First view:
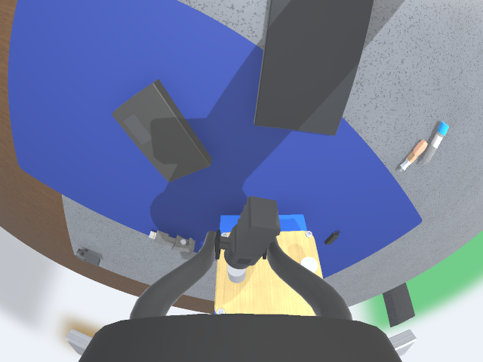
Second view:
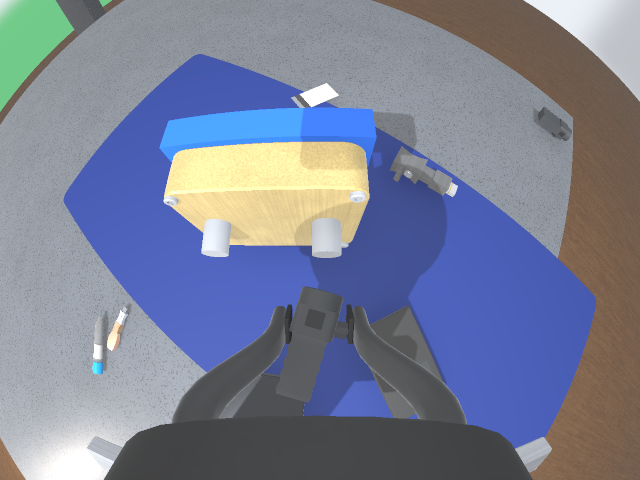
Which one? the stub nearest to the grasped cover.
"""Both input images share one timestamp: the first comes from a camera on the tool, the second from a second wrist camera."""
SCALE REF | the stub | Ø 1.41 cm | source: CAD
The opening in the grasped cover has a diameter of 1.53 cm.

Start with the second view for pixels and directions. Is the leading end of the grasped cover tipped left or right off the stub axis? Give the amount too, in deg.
right, 16°

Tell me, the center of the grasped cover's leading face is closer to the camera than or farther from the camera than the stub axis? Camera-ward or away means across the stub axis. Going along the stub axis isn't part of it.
farther

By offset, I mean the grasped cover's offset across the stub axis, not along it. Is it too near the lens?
No

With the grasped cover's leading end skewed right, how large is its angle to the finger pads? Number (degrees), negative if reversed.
+16

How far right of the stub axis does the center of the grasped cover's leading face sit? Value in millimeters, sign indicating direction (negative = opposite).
-1.8

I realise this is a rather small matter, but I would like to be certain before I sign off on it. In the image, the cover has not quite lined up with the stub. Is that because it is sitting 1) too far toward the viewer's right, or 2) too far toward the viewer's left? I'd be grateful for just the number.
2

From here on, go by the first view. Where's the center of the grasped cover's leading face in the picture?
[238, 255]

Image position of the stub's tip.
[236, 267]

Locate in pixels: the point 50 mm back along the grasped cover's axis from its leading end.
[264, 212]

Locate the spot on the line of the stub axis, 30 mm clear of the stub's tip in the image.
[235, 249]

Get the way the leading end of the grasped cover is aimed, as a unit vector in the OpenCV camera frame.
[-0.27, 0.70, 0.66]

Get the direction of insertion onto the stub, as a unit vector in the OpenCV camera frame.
[0.00, 0.73, 0.69]

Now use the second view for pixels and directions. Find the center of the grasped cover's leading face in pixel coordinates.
[323, 292]

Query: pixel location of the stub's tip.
[326, 254]

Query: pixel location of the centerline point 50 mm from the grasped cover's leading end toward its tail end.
[294, 392]

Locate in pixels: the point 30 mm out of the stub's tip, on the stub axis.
[326, 318]

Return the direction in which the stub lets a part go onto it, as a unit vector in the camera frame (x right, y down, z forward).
[0.00, -0.96, 0.28]

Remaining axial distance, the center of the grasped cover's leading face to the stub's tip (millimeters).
17.9 mm

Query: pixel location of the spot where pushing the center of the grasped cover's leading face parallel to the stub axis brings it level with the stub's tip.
[323, 255]

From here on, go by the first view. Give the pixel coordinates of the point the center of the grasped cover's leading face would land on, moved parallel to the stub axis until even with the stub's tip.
[238, 265]

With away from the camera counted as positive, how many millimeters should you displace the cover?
-1.5 mm

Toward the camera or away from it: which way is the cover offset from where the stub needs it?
Away
